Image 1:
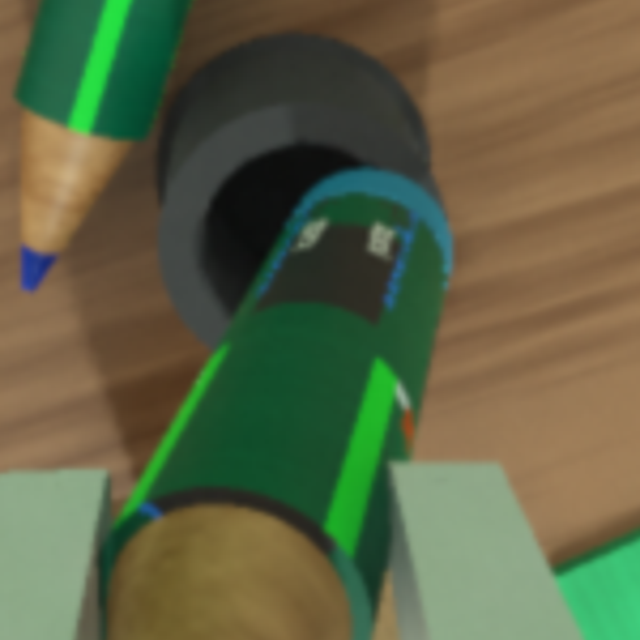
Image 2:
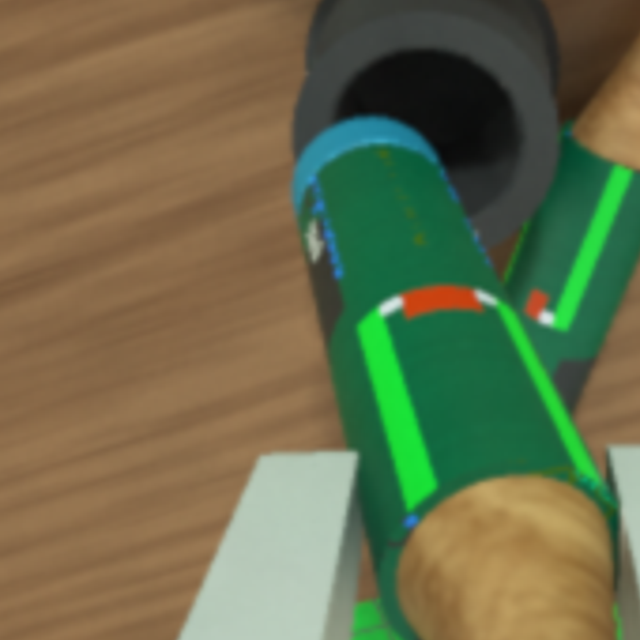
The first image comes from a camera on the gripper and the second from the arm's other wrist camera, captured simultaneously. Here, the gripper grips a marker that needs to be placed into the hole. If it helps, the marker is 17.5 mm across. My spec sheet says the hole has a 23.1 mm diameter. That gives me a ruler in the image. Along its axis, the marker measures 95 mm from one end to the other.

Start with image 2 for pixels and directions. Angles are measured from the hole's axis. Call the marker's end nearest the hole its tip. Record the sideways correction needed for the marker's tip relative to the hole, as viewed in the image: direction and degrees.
Right, 12°
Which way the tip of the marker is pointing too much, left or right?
It points too much to the left.
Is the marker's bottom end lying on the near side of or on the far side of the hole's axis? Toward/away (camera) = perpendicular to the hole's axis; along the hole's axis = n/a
Far side
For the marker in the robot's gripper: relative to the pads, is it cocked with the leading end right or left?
Left
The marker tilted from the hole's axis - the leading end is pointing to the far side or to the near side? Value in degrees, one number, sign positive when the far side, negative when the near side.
2
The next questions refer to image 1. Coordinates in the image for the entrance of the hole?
[303, 245]
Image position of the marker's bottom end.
[370, 246]
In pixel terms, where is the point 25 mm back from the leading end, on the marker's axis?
[337, 333]
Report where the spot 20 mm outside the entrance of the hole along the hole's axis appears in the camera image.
[312, 309]
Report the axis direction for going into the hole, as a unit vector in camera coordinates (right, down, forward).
[-0.03, -0.31, 0.95]
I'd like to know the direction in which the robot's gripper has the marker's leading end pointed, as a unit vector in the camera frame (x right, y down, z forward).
[0.17, -0.31, 0.93]
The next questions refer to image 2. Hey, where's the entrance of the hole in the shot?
[426, 142]
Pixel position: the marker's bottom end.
[366, 186]
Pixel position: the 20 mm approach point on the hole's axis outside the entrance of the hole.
[420, 208]
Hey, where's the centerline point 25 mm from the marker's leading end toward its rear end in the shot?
[400, 278]
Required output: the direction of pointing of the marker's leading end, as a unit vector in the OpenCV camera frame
[-0.24, -0.41, 0.88]
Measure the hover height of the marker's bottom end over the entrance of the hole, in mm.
8
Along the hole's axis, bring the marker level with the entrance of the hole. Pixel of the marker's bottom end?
[371, 161]
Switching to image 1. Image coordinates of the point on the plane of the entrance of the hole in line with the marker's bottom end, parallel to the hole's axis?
[364, 224]
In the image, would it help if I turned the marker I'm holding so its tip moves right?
No
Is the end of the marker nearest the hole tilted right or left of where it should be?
right
